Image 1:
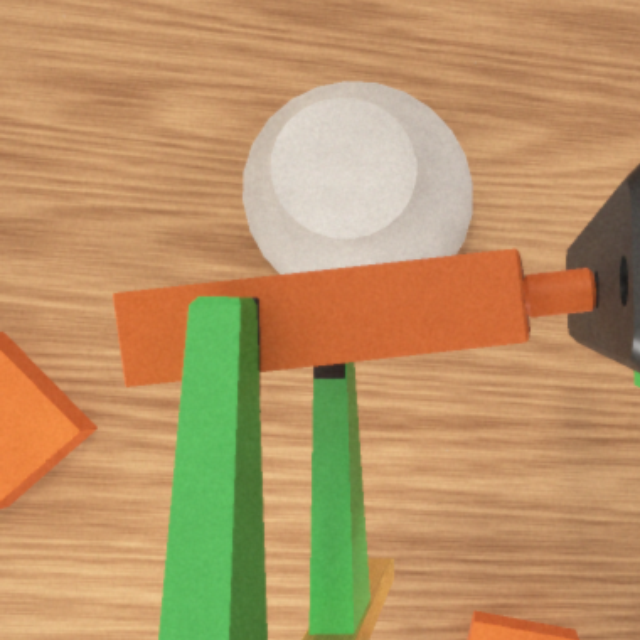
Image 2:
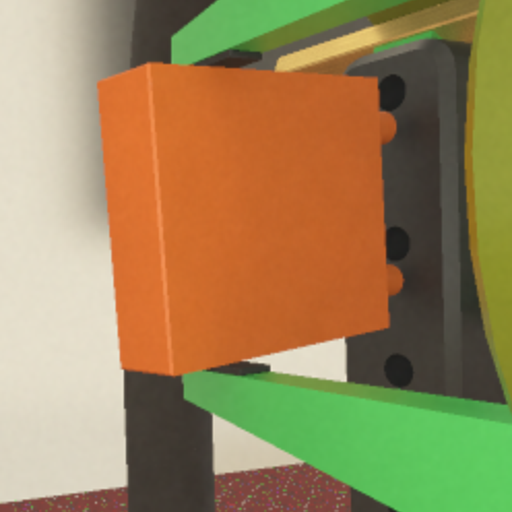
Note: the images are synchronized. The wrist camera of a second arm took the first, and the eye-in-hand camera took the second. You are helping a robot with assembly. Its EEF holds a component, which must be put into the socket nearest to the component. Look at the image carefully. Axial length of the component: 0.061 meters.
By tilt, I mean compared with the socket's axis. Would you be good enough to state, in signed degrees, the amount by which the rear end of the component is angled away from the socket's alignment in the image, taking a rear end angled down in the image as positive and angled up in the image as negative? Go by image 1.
+5°
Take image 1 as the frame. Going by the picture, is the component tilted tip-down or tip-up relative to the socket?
tip-up
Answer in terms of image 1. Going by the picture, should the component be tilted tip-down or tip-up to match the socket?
tip-down
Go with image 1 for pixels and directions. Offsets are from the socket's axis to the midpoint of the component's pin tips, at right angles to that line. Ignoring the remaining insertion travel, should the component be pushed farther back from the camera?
No.
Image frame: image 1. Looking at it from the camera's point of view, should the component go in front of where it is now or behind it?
front
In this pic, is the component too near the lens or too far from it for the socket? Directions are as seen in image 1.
Too far
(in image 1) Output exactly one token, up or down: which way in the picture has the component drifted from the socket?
down
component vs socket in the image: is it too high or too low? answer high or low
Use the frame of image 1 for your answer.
low
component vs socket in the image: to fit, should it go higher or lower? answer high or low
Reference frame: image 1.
high
